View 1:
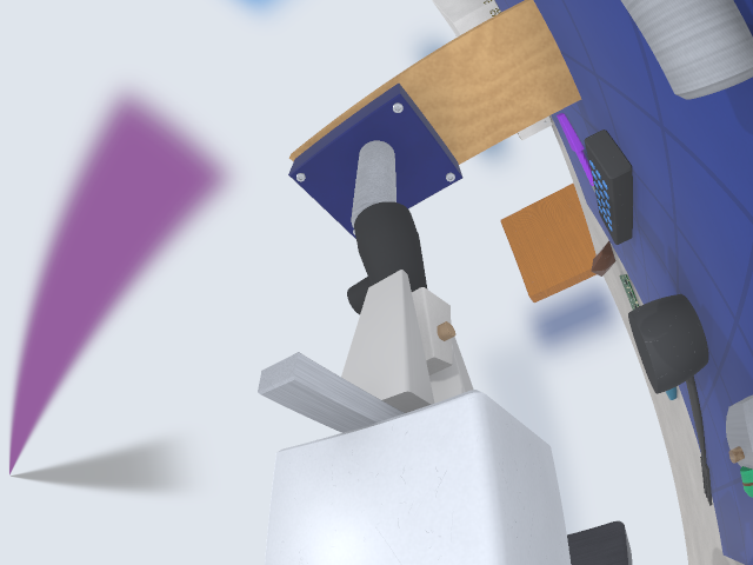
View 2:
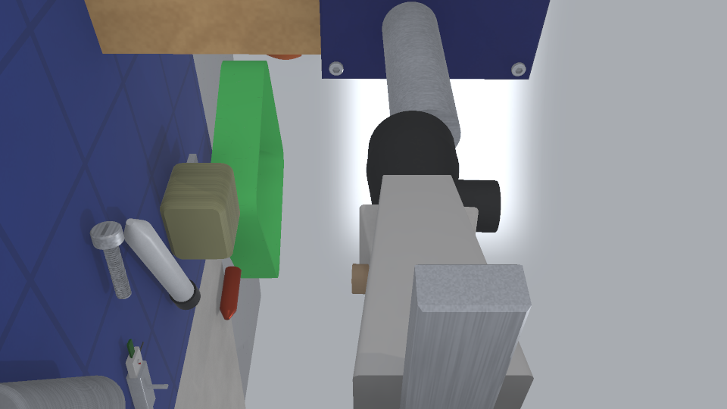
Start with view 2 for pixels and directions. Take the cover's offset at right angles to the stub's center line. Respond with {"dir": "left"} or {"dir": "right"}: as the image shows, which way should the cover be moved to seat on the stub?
{"dir": "right"}

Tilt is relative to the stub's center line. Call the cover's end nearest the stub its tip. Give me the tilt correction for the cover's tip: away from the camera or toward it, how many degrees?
Toward the camera, 14°

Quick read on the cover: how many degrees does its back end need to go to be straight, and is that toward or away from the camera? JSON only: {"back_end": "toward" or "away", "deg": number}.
{"back_end": "away", "deg": 14}

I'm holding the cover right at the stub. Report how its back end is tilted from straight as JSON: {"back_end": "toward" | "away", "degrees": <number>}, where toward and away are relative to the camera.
{"back_end": "toward", "degrees": 14}
